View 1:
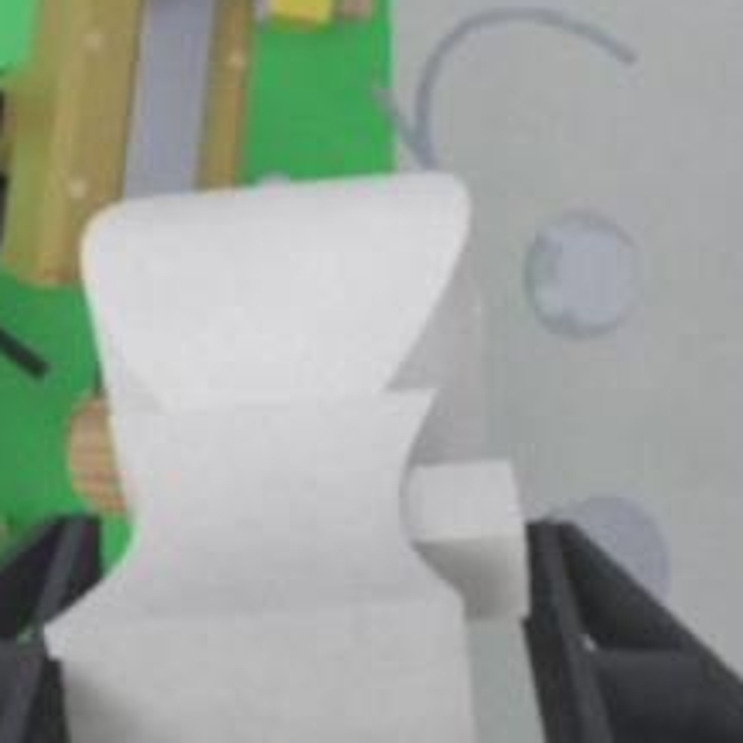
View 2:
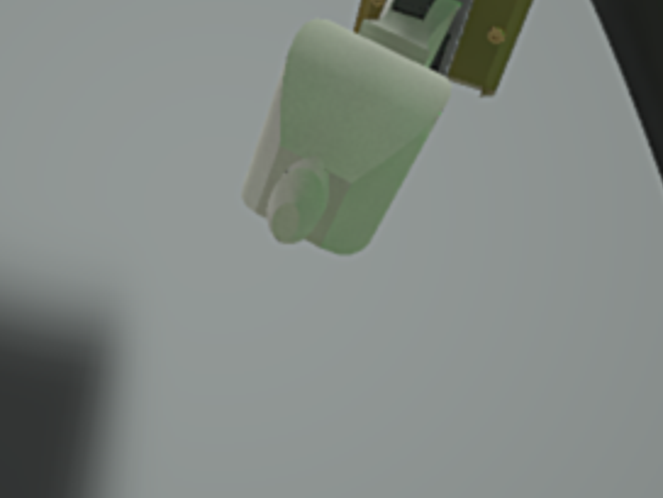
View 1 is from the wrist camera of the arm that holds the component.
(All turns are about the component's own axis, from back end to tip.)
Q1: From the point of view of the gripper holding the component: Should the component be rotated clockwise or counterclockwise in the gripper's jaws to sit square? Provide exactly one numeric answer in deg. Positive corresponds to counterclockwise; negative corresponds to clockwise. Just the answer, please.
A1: -8

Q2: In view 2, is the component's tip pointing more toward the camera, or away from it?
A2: toward

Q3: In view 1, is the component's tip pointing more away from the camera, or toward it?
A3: away

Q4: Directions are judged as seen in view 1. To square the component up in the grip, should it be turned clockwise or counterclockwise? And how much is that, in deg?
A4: clockwise, 8°

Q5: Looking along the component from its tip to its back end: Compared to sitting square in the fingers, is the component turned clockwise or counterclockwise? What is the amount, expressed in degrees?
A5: clockwise, 8°

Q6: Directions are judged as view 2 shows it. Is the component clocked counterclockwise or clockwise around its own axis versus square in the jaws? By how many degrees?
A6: clockwise, 8°
